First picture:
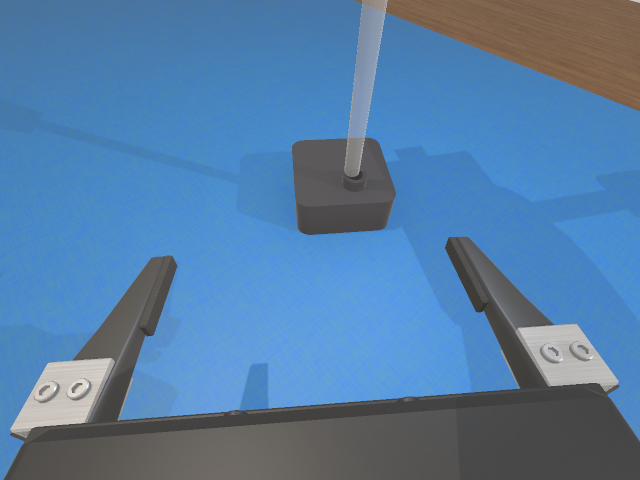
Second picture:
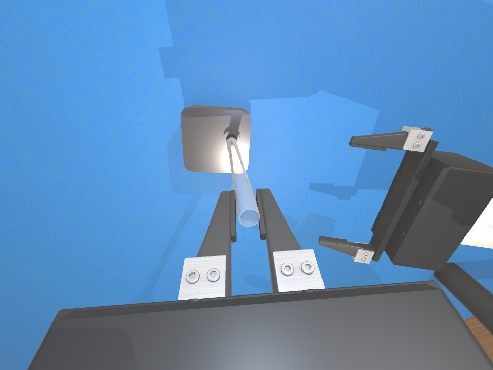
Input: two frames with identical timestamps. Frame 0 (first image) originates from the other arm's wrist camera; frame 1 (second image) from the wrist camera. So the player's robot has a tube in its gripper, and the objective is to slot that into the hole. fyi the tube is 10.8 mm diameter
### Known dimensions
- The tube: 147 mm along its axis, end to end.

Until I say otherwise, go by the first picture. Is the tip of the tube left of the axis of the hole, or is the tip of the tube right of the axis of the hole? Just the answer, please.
Left

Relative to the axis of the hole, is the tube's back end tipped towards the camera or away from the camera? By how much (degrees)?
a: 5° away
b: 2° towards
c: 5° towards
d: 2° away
c

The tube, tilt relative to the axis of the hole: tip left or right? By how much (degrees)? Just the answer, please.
Left, 1°

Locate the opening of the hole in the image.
[355, 174]

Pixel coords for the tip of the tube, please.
[351, 171]

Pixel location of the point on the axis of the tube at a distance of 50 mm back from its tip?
[359, 111]

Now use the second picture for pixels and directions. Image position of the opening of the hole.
[231, 138]

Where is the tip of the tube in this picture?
[231, 142]

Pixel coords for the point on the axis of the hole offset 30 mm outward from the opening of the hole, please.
[230, 145]

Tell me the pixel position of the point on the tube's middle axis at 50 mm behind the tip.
[234, 156]

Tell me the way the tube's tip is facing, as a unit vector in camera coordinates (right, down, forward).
[-0.14, -0.44, 0.89]

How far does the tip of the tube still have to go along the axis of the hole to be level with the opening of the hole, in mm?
3.3 mm

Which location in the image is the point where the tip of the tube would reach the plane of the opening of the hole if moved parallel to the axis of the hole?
[231, 141]

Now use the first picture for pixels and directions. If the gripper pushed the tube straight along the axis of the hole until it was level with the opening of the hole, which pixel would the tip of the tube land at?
[351, 174]

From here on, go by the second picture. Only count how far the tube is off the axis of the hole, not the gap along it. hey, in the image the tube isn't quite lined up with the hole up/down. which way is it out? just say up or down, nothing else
down

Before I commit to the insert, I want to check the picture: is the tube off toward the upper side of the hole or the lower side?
It's off toward the lower side in the picture.
